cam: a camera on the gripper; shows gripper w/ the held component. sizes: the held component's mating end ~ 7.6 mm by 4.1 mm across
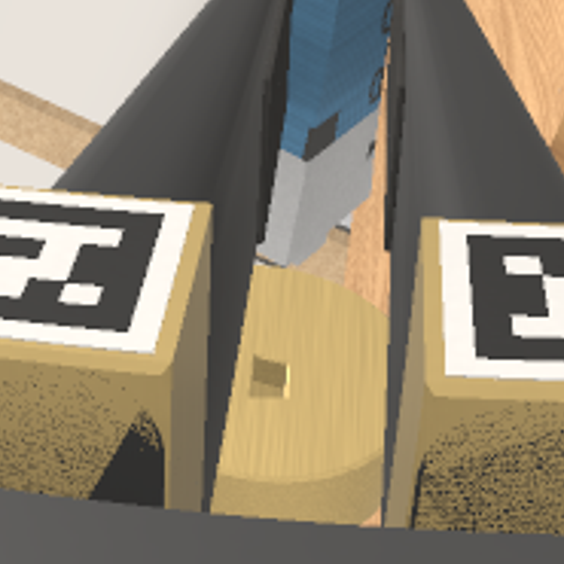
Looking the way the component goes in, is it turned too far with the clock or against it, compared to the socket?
With it
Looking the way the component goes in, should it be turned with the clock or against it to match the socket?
Against it
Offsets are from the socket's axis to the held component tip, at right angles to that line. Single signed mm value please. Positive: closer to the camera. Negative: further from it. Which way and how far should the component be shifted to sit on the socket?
-4.8
